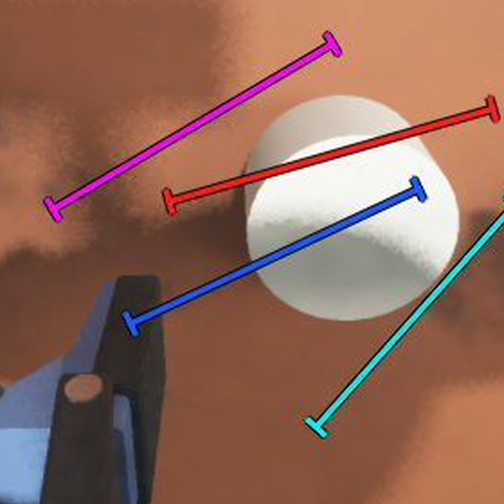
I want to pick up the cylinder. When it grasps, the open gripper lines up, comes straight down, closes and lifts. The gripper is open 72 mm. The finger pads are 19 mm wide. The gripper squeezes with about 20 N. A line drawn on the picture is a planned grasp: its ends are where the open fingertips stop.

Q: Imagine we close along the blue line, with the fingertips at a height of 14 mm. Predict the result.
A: A finger hits the cylinder on the way in.
